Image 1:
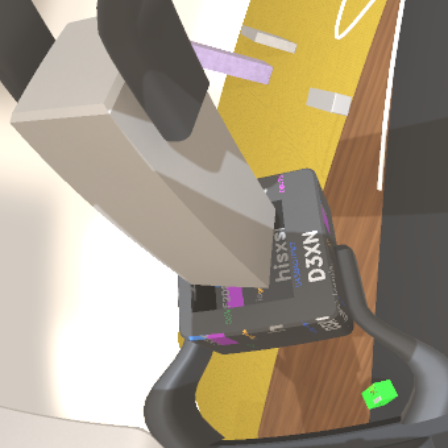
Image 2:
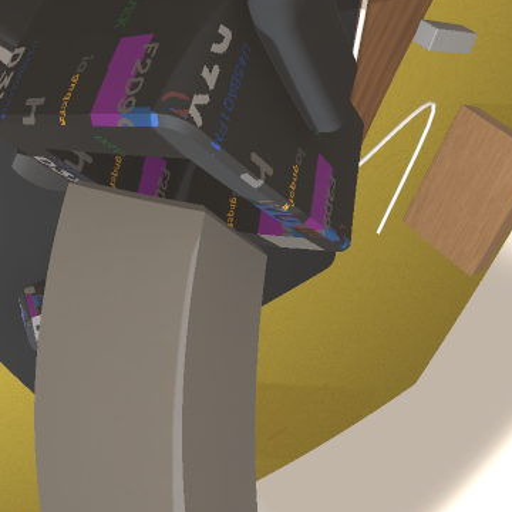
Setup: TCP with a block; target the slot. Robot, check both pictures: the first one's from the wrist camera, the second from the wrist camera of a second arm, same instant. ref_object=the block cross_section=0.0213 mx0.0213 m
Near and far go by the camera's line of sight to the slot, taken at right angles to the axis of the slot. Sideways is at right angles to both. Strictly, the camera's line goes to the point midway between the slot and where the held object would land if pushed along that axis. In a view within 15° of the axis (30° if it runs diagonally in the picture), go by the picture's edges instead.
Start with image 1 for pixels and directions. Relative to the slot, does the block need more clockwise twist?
No.

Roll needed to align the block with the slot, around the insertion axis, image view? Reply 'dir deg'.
ccw 11

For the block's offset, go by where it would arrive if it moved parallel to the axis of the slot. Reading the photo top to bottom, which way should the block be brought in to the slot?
Toward the bottom

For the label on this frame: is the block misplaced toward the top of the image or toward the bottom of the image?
Top

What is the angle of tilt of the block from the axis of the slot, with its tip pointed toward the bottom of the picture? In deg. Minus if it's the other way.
0

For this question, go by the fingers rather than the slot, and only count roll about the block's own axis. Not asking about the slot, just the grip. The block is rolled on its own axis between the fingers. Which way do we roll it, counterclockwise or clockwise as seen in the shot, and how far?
Clockwise, 3°

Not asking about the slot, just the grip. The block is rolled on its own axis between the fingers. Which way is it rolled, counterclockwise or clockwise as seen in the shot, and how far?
Counterclockwise, 3°
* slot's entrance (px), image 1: (236, 255)
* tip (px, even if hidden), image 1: (234, 248)
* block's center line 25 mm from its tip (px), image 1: (191, 201)
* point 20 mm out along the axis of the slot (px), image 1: (203, 221)
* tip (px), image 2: (173, 218)
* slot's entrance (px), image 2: (174, 199)
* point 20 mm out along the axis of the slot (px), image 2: (150, 351)
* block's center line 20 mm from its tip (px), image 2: (151, 368)
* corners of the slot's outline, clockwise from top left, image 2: (43, 148), (189, 158), (306, 238), (166, 222)
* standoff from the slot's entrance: 2.3 mm
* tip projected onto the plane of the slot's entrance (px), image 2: (176, 202)
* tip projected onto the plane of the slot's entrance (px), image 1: (237, 251)
